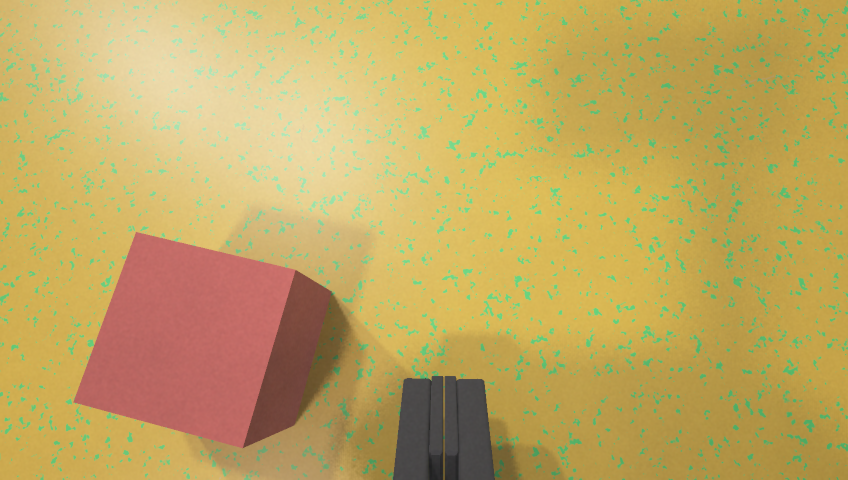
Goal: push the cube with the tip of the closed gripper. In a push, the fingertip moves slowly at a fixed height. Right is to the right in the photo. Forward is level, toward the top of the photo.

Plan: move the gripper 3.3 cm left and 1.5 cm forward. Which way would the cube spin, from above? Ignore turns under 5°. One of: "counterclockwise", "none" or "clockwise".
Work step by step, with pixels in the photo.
The push goes from [443, 394] to [287, 318].
In the photo, it goes mostly left.
The center of mass is at [223, 338].
The push's line passes above the center of mass.
Pushing left, above the center of mass, turns it counterclockwise.
Answer: counterclockwise
